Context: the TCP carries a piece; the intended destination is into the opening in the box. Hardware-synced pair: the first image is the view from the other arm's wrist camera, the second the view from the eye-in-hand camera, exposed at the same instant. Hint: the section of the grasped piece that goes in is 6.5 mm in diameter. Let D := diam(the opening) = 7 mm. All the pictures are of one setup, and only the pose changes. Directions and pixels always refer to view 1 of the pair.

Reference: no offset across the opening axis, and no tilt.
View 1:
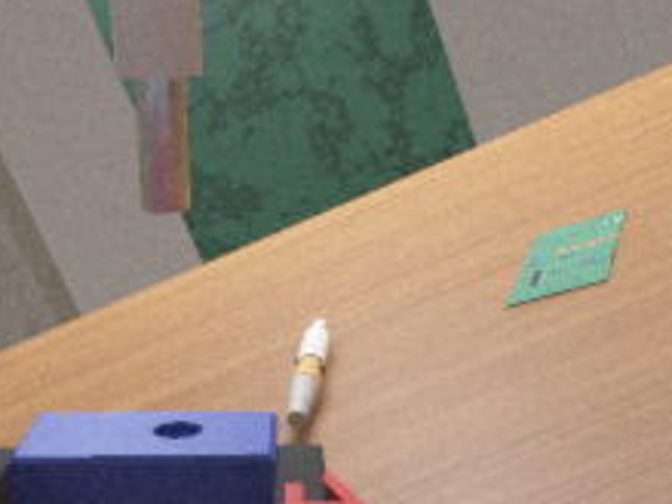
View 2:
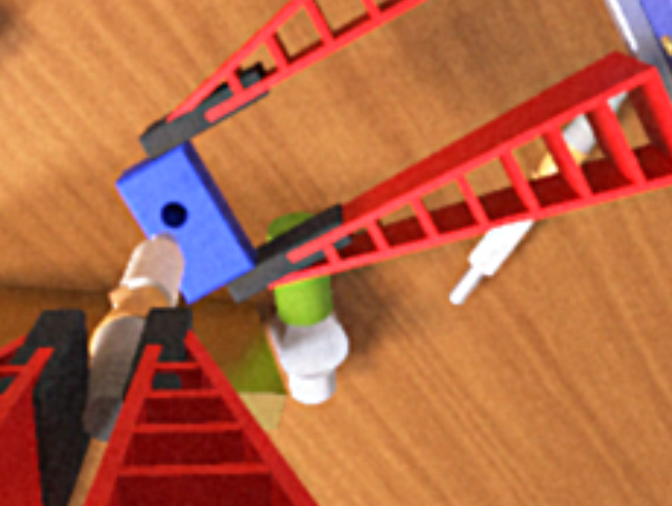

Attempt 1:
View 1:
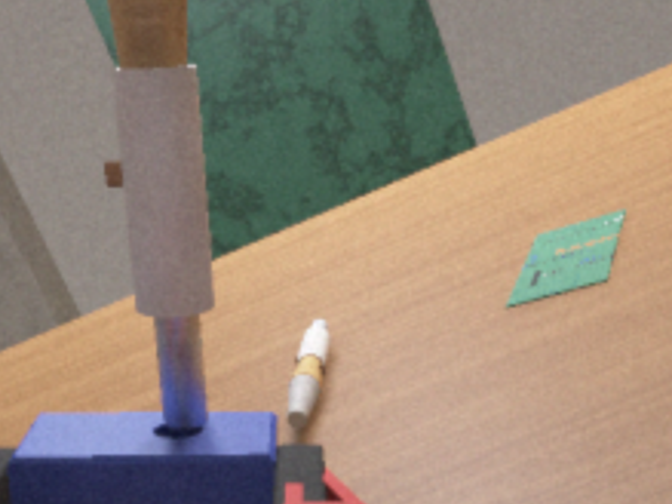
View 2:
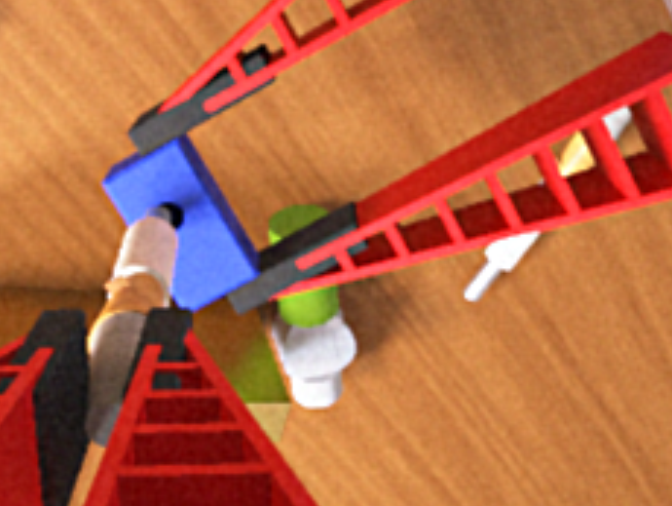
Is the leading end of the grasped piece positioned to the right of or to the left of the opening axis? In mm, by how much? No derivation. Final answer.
1.2 mm right
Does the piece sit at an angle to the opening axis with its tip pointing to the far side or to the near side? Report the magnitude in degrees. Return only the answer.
1° to the near side
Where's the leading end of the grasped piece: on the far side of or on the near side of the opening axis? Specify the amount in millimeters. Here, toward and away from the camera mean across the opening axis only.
2.4 mm to the far side
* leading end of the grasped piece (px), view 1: (186, 422)
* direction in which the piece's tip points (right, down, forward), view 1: [0.04, 0.93, 0.37]

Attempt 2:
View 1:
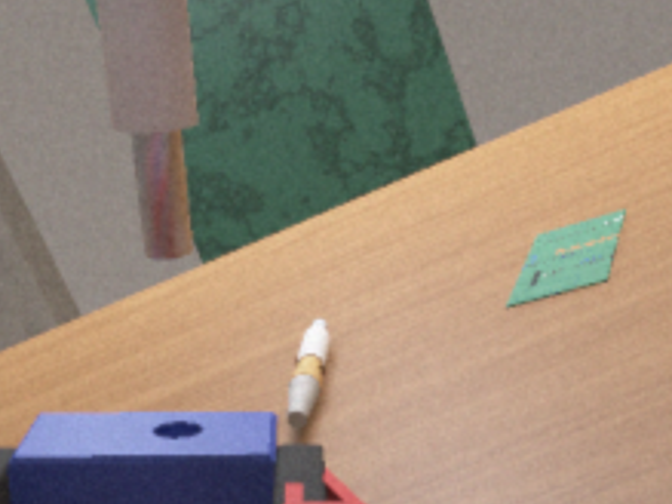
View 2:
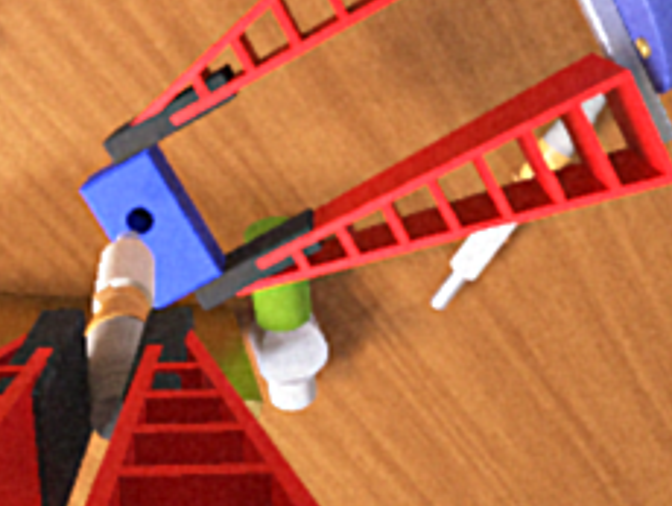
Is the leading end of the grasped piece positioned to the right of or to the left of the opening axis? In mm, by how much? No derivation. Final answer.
0.1 mm right
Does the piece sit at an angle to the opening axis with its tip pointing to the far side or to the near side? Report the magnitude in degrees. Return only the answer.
4° to the far side
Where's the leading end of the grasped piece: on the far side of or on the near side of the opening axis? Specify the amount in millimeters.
0.2 mm to the near side
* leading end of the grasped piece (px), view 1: (169, 253)
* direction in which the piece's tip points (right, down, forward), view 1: [0.05, 0.89, 0.45]

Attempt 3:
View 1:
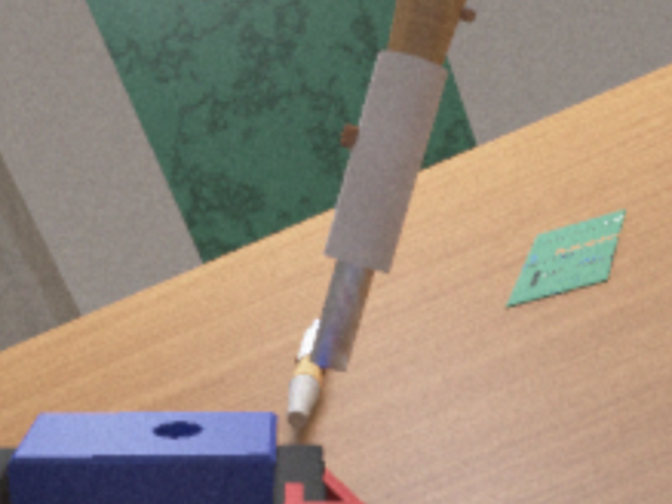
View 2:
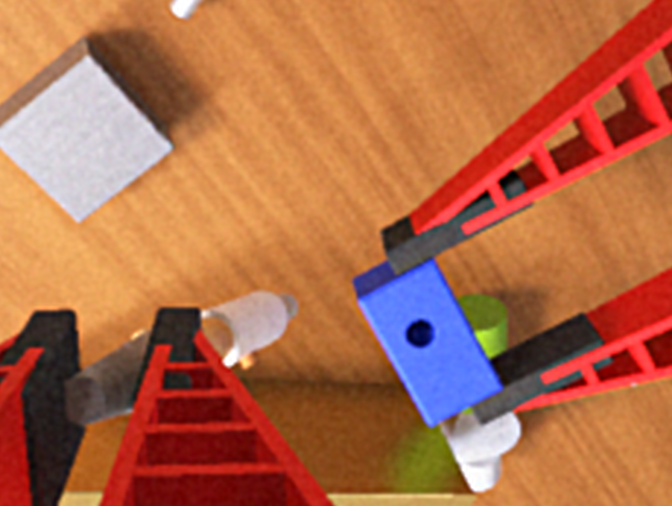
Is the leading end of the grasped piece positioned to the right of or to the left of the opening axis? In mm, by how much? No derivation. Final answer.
22.7 mm right
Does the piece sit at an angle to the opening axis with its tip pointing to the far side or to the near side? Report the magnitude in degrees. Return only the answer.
10° to the near side
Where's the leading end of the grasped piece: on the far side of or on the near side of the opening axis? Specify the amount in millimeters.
22.7 mm to the far side
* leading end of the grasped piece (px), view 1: (326, 366)
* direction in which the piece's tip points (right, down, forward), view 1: [-0.27, 0.94, 0.18]
